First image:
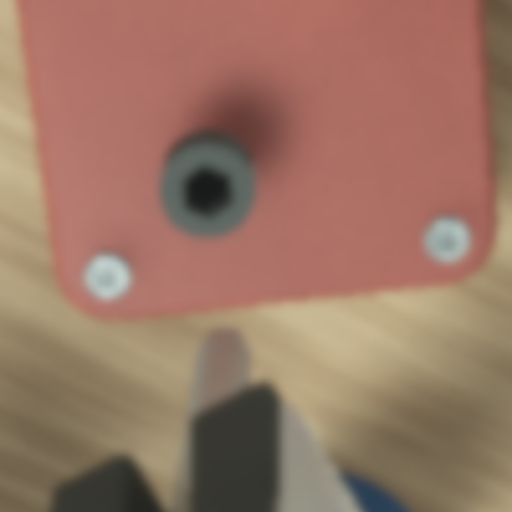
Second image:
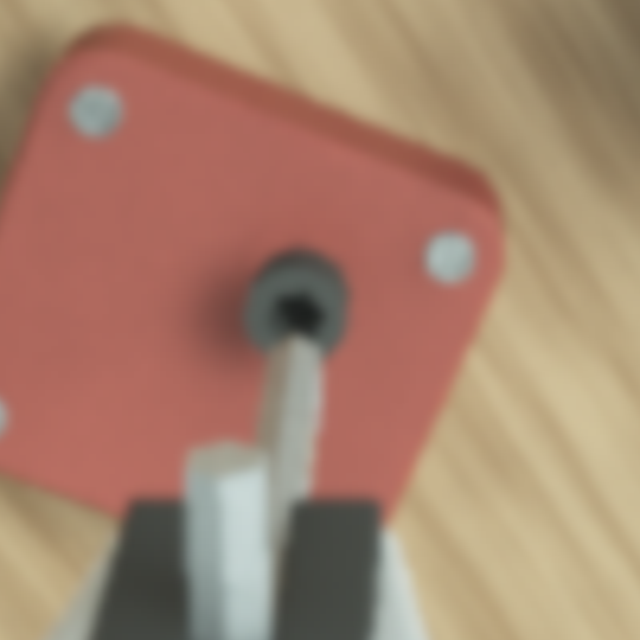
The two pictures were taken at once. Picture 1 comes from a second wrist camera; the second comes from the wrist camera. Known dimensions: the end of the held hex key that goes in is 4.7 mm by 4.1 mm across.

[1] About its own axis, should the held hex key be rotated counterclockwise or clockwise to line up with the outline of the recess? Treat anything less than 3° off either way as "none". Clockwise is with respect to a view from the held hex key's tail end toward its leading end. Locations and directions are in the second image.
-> Clockwise
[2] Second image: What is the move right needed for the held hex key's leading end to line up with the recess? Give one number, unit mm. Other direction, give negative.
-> -0.5
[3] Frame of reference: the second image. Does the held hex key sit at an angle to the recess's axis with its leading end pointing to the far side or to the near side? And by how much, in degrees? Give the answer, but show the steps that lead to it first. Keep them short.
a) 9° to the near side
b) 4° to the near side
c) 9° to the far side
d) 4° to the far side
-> If it were straight, the held hex key would be seen about 20° from end-on
It's seen about 24° from end-on
Its tail end leans 24 - 20 = 4° to the far side, so its leading end points to the near side
=> b
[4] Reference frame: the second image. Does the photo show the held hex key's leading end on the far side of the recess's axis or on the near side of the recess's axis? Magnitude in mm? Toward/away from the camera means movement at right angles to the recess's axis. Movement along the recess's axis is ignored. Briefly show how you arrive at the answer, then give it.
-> The second image: leading end at (295, 362), recess at (296, 318)
The first image: leading end at (224, 350), recess at (207, 192)
Let g be the gap along the axis, d the offset away from the second image's camera, and s the offset to the right in the second image
s ≈ 0.5 mm
In the second image it looks 3.4 mm out along the axis: 0.32 g + 0.95 d = 3.4
In the first image it looks 13.3 mm out along the axis: 0.26 g - 0.91 d + 0.34 s = 13.3
Solving: g = 28.9 mm, d = -6.2 mm
=> Near side, 6.2 mm
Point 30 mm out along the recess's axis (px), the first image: (205, 284)
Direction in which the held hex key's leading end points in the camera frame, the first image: [0.03, -0.27, 0.96]
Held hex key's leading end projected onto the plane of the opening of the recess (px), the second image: (313, 253)
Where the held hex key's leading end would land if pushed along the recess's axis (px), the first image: (223, 252)
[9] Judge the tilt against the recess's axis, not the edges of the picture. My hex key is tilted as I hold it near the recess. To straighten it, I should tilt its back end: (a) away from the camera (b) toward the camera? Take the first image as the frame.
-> a
